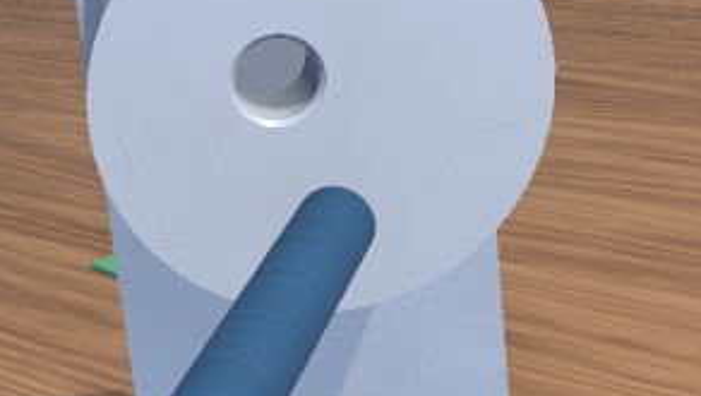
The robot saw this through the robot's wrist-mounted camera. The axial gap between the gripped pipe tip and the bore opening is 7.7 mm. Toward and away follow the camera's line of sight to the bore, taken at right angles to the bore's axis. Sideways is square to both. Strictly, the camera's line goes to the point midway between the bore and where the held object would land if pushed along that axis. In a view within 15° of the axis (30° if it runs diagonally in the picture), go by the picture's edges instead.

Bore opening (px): x=277, y=81
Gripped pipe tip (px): x=336, y=223
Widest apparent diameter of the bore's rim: 87 px
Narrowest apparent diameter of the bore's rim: 81 px
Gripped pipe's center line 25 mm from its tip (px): x=294, y=292
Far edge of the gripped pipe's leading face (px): x=350, y=258
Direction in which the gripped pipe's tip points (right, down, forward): [0.38, -0.31, 0.87]
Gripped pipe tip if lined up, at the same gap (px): x=284, y=95
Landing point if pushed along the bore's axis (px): x=327, y=205
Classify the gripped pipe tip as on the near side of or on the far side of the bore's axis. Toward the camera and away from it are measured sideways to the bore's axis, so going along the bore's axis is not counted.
Far side
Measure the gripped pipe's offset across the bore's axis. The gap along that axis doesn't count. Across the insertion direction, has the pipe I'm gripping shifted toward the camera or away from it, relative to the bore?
It has shifted away from the camera.
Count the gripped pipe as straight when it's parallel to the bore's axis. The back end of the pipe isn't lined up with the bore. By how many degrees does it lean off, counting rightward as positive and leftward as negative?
-20.1°
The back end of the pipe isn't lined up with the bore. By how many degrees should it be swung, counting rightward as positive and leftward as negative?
+20.1°
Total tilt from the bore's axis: 21.6°
